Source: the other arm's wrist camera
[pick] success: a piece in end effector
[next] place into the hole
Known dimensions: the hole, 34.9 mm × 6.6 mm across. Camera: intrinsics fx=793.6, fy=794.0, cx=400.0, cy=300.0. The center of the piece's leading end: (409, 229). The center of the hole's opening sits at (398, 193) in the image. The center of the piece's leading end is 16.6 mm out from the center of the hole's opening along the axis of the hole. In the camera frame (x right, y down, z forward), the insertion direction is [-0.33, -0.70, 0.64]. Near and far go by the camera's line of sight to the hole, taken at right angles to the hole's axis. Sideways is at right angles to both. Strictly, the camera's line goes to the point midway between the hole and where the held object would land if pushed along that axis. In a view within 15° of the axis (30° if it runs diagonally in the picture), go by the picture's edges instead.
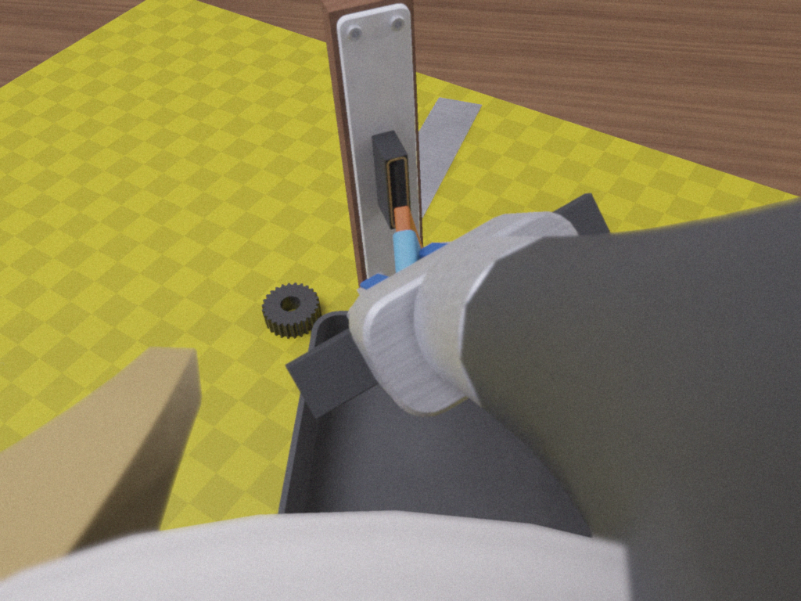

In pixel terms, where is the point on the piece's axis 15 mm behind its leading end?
(412, 262)

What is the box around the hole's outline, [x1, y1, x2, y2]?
[388, 157, 408, 226]

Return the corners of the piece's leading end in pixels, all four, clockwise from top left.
(393, 208), (408, 205), (423, 249), (410, 252)

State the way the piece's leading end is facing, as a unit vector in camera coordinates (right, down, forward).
[-0.07, -0.88, 0.47]

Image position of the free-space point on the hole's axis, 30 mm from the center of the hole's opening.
(424, 240)

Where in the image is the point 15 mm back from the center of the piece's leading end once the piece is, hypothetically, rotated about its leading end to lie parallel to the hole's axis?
(422, 254)

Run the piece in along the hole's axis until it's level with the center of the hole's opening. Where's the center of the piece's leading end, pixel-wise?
(396, 204)

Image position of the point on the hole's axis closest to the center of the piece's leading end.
(412, 219)

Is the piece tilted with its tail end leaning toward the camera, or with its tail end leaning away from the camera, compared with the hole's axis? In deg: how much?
away, 9 deg

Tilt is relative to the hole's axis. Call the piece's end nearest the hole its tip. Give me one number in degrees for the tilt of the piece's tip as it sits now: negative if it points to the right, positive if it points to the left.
-19°

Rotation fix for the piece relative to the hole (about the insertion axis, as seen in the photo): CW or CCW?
CW

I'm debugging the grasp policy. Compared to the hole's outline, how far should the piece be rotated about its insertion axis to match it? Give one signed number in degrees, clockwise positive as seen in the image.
11°

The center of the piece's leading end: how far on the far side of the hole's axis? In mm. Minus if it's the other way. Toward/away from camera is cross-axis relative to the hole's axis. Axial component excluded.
+4.6

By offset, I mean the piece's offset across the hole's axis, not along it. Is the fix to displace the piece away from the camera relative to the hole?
No
